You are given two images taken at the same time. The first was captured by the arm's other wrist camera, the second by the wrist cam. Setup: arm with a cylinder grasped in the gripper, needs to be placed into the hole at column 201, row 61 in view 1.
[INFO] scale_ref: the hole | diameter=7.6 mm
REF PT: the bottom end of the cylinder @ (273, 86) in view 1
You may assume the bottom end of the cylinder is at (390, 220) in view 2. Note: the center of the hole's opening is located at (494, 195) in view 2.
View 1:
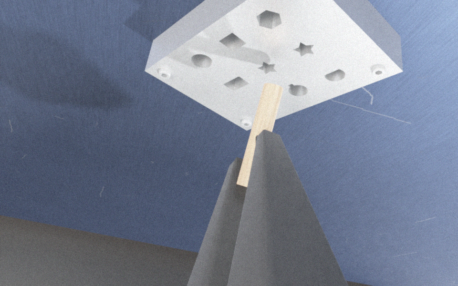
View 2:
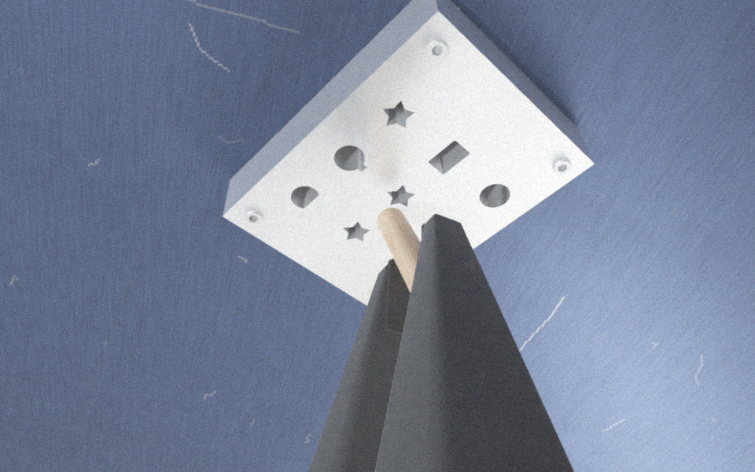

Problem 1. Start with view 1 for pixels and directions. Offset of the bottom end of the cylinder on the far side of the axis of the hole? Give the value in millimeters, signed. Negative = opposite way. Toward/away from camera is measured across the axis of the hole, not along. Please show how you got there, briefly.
View 1: leading end at (273, 86), hole at (201, 61)
View 2: leading end at (390, 220), hole at (494, 195)
Let g be the gap along the axis, d the offset away from view 1's camera, and s the offset to the right in view 1
s ≈ 25.7 mm
In view 1 it looks 3.0 mm out along the axis: 0.8 g + 0.6 d - 0.07 s = 3.0
In view 2 it looks -0.4 mm out along the axis: 0.65 g - 0.7 d - 0.29 s = -0.4
Solving: g = 8.0 mm, d = -2.7 mm
=> -2.7
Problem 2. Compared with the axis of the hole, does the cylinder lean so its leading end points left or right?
right
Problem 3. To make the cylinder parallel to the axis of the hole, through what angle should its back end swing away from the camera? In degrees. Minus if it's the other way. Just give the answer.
-20
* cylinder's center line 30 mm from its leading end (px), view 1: (250, 172)
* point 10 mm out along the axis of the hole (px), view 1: (197, 84)
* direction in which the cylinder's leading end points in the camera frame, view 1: [0.27, -0.96, 0.10]
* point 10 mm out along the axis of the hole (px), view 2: (501, 222)
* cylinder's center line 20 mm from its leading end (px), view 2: (409, 255)
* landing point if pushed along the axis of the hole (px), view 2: (389, 199)
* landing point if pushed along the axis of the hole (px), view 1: (275, 67)
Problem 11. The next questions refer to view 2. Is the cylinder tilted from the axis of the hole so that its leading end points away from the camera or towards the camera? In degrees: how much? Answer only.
away, 18 deg
